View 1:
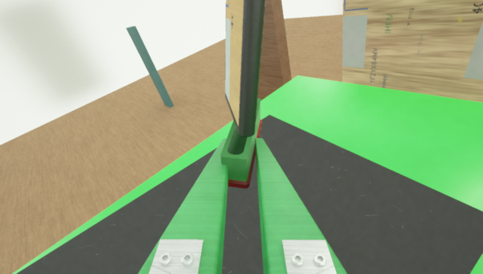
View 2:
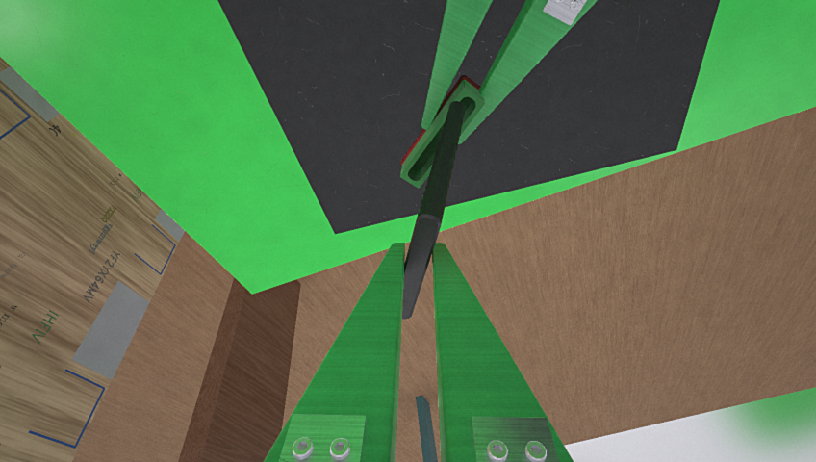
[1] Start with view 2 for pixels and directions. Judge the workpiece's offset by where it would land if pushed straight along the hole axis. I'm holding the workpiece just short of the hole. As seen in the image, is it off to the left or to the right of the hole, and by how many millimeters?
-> To the right, 4 mm
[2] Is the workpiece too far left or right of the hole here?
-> right
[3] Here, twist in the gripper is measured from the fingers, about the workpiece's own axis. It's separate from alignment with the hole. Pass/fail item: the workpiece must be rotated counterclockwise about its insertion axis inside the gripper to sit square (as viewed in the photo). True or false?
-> True
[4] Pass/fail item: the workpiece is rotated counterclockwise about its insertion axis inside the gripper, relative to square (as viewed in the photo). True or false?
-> False
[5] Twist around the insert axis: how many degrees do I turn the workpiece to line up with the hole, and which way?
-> 22°, clockwise
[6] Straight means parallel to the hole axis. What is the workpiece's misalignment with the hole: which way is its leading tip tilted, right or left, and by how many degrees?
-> Right, 6 degrees
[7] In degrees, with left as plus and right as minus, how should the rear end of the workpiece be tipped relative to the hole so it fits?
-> -6°
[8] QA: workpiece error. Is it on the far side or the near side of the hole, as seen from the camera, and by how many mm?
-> Far side, 2 mm
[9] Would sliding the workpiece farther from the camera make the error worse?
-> Yes
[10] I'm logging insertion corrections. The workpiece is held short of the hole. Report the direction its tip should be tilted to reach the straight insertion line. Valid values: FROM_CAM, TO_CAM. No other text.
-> FROM_CAM
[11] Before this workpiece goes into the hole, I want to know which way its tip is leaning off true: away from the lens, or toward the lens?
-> Toward the lens
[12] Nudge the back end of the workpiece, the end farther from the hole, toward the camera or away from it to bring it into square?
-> Toward the camera
